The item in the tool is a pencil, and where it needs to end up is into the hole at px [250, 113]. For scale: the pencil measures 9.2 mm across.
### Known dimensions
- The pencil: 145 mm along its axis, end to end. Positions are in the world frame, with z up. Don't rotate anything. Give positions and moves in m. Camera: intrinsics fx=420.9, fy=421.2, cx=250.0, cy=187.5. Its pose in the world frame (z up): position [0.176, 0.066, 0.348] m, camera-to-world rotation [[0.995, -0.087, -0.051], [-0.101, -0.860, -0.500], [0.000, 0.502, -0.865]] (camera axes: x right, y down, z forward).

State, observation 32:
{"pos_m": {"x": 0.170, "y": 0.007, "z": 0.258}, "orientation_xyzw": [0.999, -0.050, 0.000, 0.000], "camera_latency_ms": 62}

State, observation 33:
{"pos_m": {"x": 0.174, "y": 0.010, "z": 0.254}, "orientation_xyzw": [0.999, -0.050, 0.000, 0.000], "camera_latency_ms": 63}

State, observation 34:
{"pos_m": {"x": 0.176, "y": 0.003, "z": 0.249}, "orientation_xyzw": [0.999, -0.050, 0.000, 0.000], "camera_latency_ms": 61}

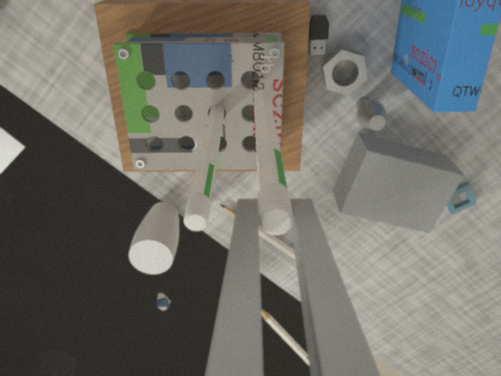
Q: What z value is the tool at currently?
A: 0.249 m

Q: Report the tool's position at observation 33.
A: {"x": 0.174, "y": 0.010, "z": 0.254}

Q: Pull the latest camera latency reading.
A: 61 ms
